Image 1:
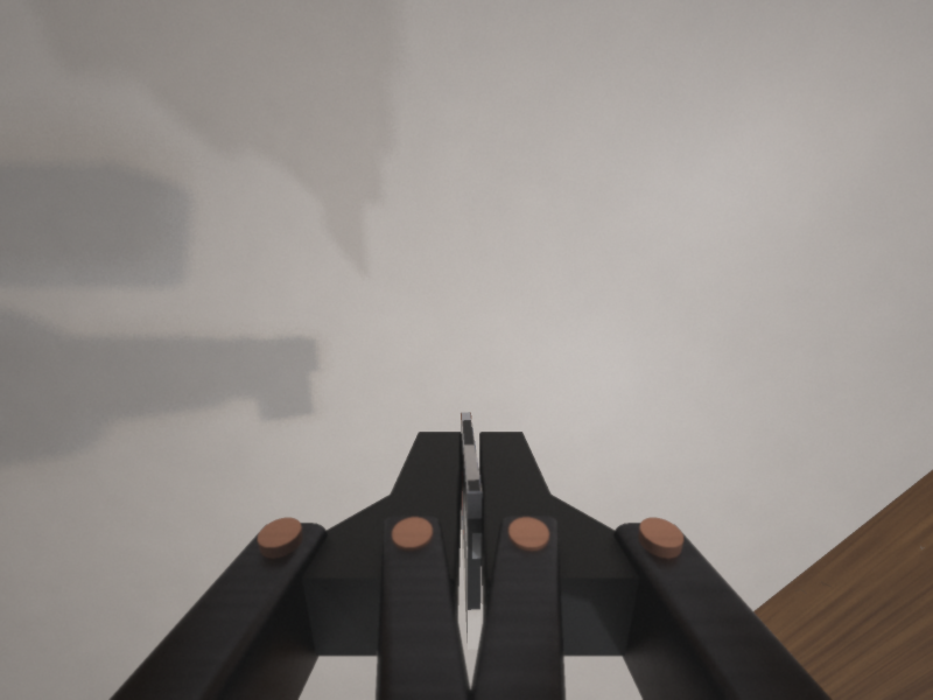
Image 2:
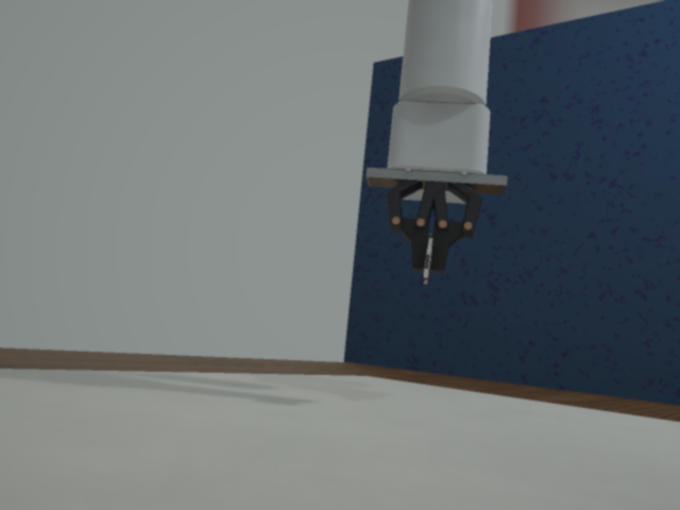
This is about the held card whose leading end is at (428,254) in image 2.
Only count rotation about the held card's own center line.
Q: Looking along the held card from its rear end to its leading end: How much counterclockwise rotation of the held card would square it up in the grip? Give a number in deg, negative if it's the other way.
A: -4
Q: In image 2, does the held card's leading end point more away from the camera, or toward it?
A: toward
